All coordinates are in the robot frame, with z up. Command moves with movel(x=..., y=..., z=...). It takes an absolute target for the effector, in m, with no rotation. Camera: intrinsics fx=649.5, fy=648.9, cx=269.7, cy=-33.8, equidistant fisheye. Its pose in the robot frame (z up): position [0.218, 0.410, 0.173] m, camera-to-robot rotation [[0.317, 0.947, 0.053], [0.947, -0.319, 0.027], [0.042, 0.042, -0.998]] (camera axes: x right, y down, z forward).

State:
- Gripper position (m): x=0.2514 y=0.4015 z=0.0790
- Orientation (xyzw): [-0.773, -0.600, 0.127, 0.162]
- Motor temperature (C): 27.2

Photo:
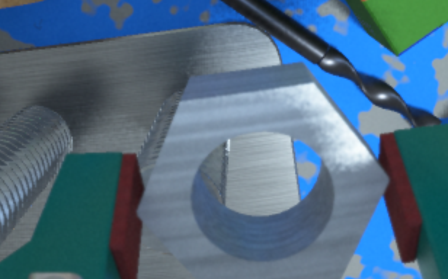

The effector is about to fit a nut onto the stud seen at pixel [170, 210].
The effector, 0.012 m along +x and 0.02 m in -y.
movel(x=0.2634, y=0.3815, z=0.0790)

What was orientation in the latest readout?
[-0.773, -0.600, 0.127, 0.162]

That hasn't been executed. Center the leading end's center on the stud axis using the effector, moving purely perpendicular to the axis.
movel(x=0.2580, y=0.3823, z=0.0790)
